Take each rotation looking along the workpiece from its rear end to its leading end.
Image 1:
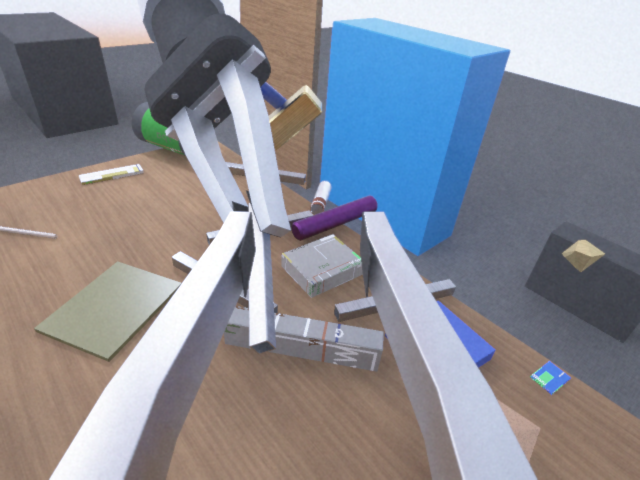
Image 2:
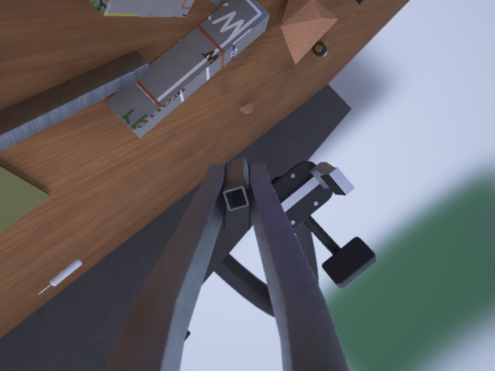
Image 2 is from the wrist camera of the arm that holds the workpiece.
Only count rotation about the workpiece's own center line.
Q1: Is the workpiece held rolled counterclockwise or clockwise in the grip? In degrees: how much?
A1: counterclockwise, 17°
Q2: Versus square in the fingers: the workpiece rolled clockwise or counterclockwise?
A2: counterclockwise
